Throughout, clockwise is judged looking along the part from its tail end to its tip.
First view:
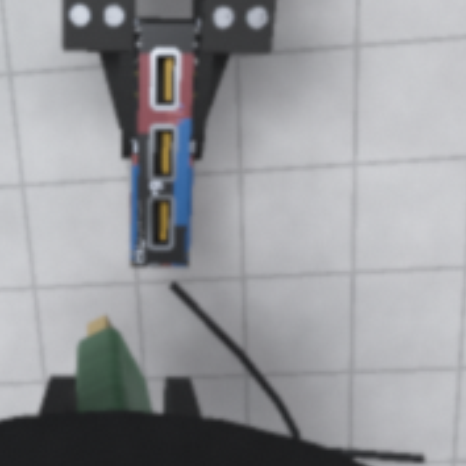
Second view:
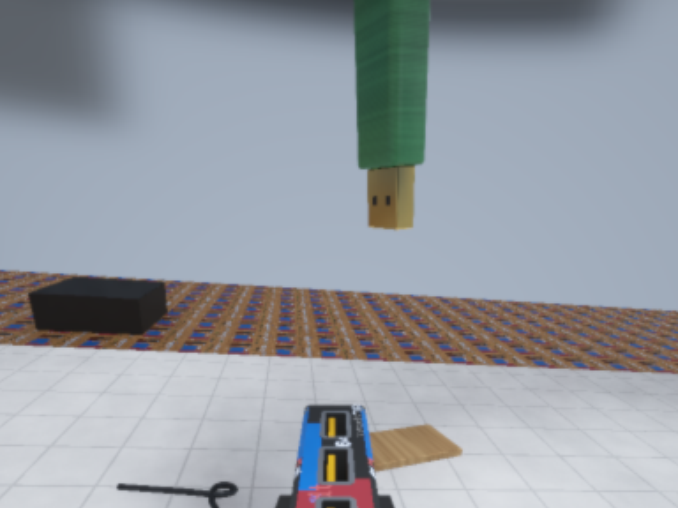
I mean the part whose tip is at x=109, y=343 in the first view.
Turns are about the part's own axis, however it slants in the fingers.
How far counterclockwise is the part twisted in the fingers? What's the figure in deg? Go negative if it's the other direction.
28
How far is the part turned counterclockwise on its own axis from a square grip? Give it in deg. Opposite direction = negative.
28
